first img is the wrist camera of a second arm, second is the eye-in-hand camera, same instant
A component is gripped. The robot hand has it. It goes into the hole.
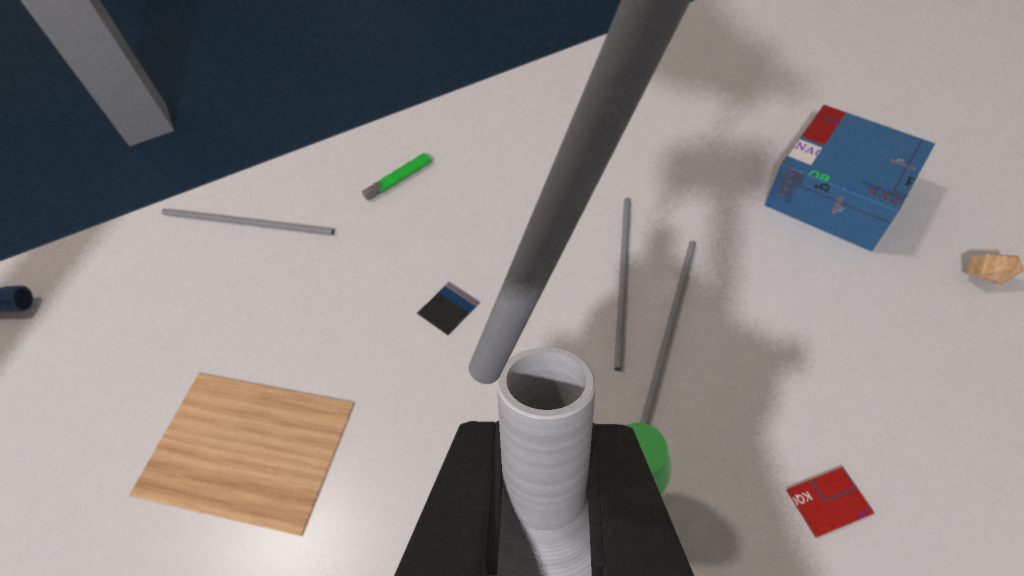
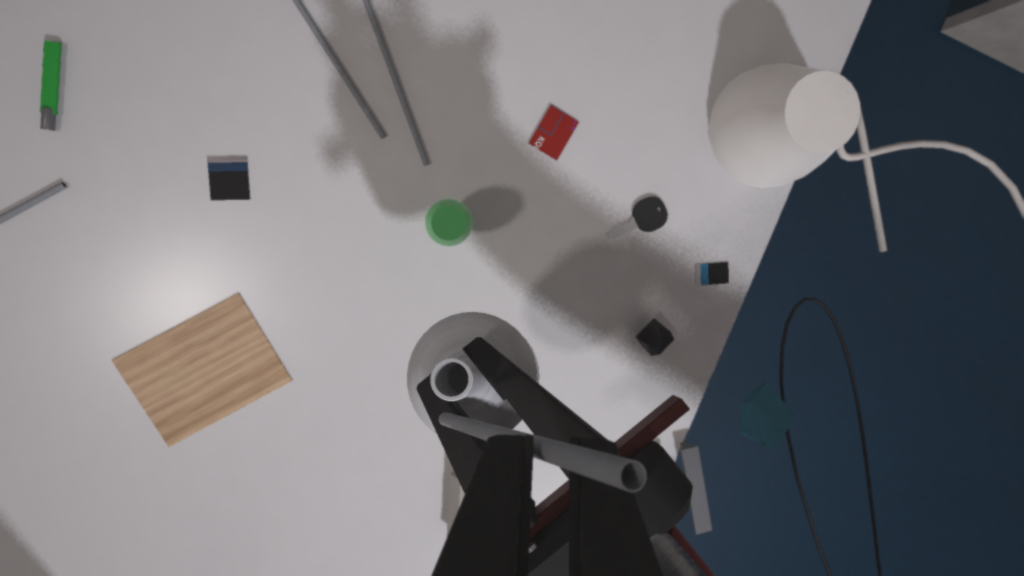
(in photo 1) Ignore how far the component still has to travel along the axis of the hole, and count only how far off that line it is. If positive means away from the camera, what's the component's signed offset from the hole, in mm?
-10 mm
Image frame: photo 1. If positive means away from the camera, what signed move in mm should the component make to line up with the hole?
+10 mm
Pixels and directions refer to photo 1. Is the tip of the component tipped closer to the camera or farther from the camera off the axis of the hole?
farther
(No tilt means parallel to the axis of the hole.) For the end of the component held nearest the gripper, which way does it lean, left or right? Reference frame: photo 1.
right
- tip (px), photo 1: (484, 369)
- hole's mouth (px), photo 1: (546, 379)
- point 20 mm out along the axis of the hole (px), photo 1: (546, 280)
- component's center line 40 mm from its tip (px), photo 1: (591, 139)
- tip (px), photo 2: (445, 418)
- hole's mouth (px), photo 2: (451, 379)
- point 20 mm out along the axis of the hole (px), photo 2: (441, 380)
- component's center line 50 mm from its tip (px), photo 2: (483, 430)
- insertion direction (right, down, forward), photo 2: [0.07, 0.13, 0.99]
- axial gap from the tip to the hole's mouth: 13 mm
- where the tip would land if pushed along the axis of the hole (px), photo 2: (451, 416)
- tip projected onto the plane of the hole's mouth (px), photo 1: (489, 430)
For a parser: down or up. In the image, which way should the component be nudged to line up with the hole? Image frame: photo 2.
up
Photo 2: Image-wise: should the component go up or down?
Up
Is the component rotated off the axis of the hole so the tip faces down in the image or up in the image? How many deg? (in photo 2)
down, 1°
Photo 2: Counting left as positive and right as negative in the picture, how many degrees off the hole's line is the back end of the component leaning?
-22°
